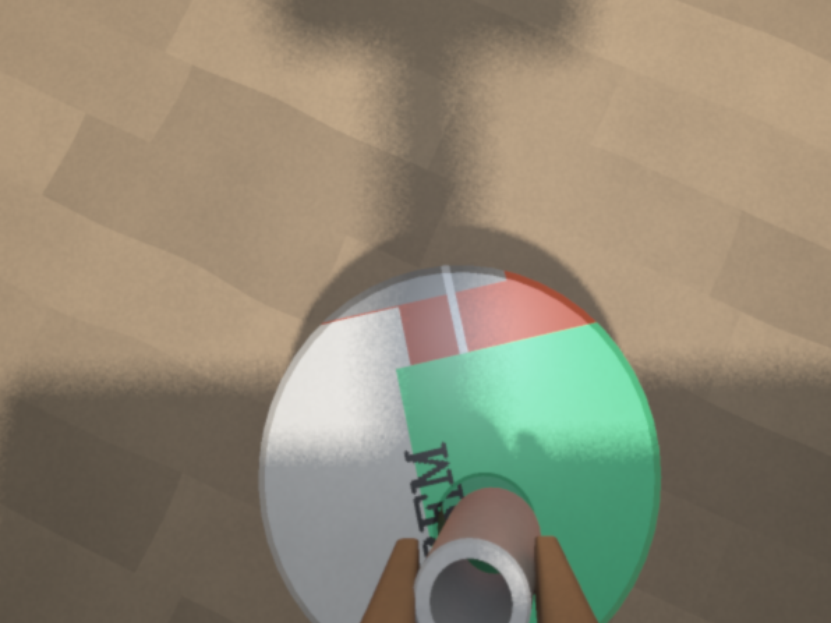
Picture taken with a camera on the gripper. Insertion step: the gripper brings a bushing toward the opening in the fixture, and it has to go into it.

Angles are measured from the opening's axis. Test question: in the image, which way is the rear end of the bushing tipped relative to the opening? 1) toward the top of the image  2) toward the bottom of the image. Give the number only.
2

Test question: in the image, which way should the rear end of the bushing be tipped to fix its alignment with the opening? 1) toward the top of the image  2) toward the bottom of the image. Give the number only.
1

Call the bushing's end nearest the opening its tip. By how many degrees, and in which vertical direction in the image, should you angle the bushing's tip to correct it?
3° down

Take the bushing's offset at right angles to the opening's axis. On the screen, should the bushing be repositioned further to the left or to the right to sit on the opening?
It should be repositioned further to the left.

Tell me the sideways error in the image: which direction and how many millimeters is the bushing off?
Right, 1.0 mm

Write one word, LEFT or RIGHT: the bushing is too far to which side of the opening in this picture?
RIGHT

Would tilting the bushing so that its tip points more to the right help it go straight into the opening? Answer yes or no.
no

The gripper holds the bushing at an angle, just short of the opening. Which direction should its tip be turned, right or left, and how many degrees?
Left, 6 degrees
